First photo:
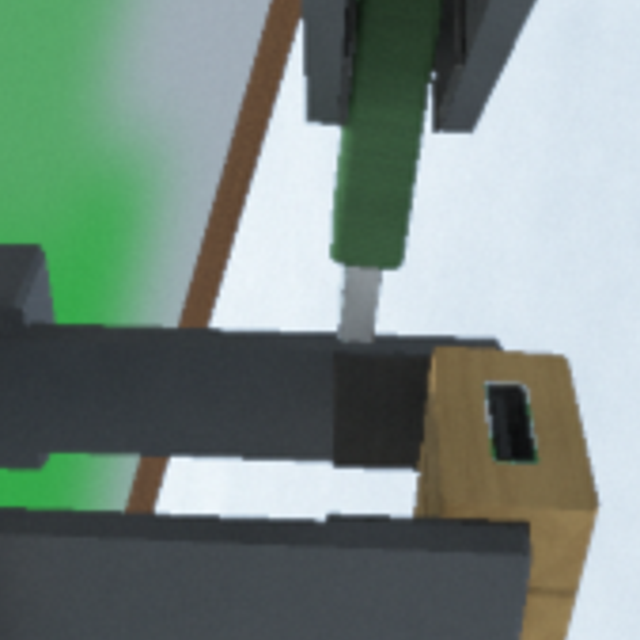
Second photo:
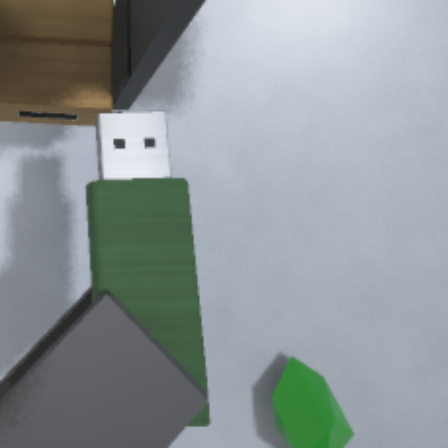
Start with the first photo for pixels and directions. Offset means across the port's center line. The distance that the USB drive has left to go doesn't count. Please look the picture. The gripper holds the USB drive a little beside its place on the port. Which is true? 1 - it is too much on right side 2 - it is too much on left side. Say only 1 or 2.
2
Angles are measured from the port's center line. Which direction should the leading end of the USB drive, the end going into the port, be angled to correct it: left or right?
right
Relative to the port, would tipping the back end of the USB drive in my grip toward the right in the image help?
No
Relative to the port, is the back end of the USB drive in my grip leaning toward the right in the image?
Yes
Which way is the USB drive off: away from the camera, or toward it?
away
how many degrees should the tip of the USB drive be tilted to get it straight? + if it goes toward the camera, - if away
-5.6°
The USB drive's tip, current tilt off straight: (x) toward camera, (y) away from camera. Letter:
x
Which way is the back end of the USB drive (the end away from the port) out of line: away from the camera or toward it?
Away from the camera
